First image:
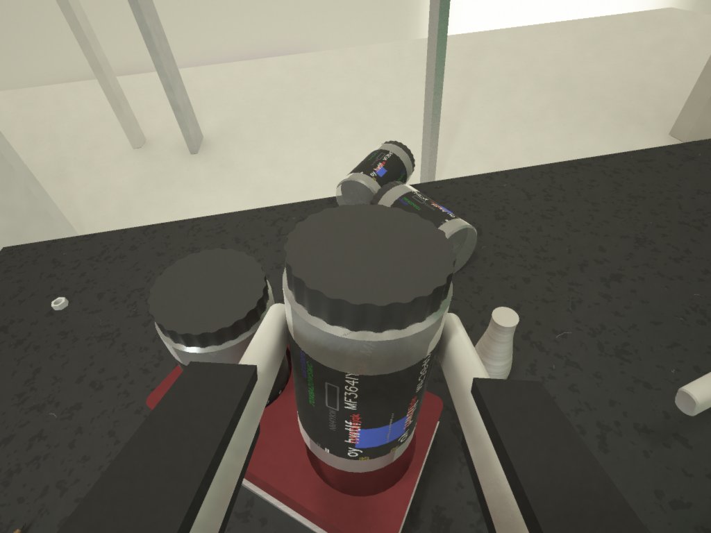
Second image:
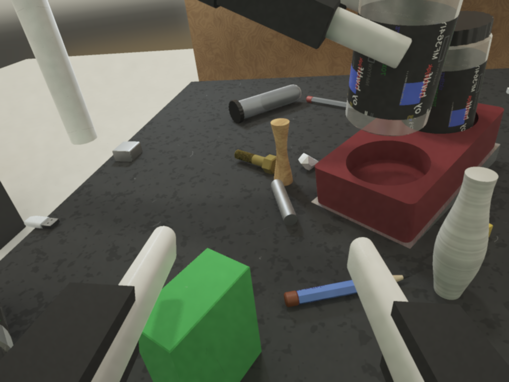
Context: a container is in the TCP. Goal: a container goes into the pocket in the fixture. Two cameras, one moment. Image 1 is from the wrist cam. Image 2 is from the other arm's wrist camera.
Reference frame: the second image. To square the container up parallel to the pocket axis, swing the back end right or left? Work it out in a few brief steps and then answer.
Leading end at [384, 116]
50 mm back along its center line: [397, 56]
If it were straight, that would be at [388, 56]
The difference has a component of 9.4 px right
At about 1.44 px/mm, that's 9.4 / 1.44 = 6.5 mm
Its back end leans asin(6.5 / 50) = 7° that way, so its leading end points left
=> Left
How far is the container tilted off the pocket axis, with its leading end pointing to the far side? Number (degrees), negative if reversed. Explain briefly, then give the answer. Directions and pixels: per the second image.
Leading end at [384, 116]
50 mm back along its center line: [397, 56]
If it were straight, that would be at [388, 56]
The difference has a component of 0.5 px to the near side
At about 0.47 px/mm, that's 0.5 / 0.47 = 1.1 mm
Its back end leans asin(1.1 / 50) = 1° that way, so its leading end points to the far side
=> 1
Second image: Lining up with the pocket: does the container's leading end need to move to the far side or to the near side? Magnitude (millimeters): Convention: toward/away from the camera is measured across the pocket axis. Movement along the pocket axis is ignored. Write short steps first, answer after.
The second image: leading end at [384, 116], pocket at [386, 161]
The first image: leading end at [357, 412], pocket at [360, 432]
Let g be the gap along the axis, d the offset away from the second image's camera, and s the offset to the right in the second image
s ≈ -3.6 mm
In the second image it looks 36.8 mm out along the axis: 0.83 g + 0.56 d = 36.8
In the first image it looks -2.9 mm across the axis (right is positive): -0.99 d - 0.14 s = -2.9
Solving: g = 42.0 mm, d = 3.4 mm
=> Near side, 3.4 mm
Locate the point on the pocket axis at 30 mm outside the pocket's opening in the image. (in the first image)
[362, 414]
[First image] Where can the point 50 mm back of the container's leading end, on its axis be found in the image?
[361, 355]
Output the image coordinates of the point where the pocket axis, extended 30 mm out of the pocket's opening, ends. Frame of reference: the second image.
[388, 131]
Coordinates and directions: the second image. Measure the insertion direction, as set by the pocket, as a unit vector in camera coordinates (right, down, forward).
[0.17, 0.78, 0.60]
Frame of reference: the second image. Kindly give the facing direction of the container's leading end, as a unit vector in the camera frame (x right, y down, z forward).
[0.05, 0.76, 0.65]
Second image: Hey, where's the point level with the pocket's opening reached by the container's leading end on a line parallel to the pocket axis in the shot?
[382, 158]
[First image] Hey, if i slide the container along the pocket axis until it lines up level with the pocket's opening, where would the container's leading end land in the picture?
[355, 438]
